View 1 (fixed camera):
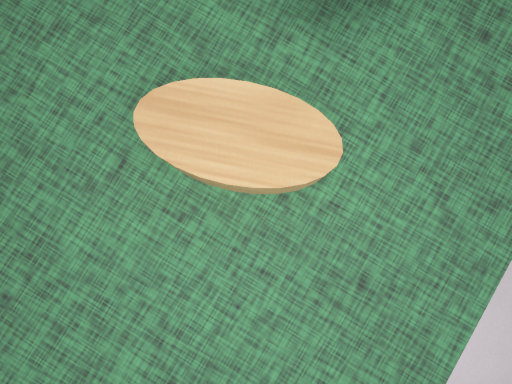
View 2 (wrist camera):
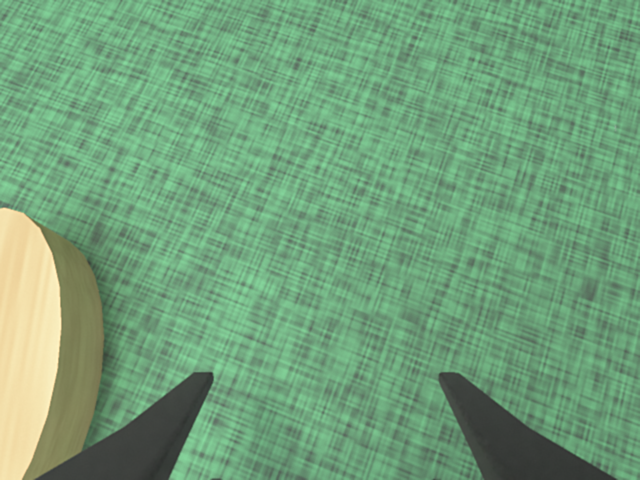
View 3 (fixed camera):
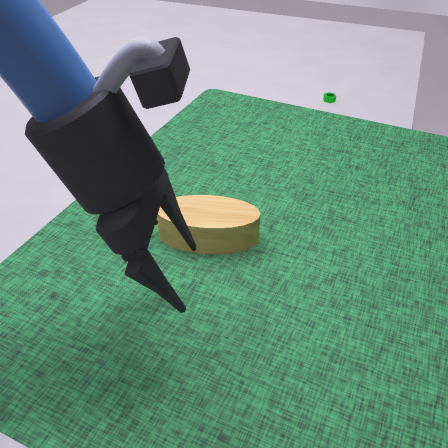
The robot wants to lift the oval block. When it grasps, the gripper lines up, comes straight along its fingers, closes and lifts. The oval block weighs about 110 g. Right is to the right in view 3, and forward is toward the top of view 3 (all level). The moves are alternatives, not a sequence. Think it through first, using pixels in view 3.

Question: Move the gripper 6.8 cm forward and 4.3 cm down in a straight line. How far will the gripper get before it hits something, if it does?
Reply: Path of the gripper's tip: (189, 277) to (195, 257)
Height above the table: 5.7 cm to 1.5 cm
After 5.8 cm, a finger hits the oval block at (192, 226).
Answer: About 5.8 cm

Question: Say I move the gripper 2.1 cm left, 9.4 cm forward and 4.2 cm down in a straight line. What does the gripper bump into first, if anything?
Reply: Path of the gripper's tip: (189, 277) to (176, 240)
Height above the table: 5.7 cm to 1.5 cm
After 5.9 cm, a finger hits the oval block at (186, 225).
Answer: The oval block

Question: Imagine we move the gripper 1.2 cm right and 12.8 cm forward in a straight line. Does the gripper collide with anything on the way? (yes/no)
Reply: Path of the gripper's tip: (189, 277) to (207, 189)
Height above the table: 5.7 cm to 5.7 cm
Nothing is in the way.
Answer: no

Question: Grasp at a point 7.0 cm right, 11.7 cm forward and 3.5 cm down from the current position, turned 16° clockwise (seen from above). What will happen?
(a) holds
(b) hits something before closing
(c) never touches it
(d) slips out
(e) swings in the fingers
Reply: Open fingertips: (251, 240) and (269, 204)
Their height above the table: 2.3 cm
Way in: clear.
The fingers overlap it by 1.7 cm from their tips.
They meet a corner or a slope.
That's too steep for friction to hold.
Answer: d

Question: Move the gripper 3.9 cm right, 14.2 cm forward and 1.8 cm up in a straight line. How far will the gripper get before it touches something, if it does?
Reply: Path of the gripper's tip: (189, 277) to (233, 167)
Height above the table: 5.7 cm to 7.6 cm
Nothing is in the way.
Answer: All the way

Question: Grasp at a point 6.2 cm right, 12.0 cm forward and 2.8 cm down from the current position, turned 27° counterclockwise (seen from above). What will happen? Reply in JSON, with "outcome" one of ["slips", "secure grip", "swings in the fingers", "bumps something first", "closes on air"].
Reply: Open fingertips: (241, 198) and (267, 233)
Their height above the table: 3.0 cm
Way in: clear.
The fingers overlap it by 0.9 cm from their tips.
They meet a corner or a slope.
That's too steep for friction to hold.
Answer: {"outcome": "slips"}
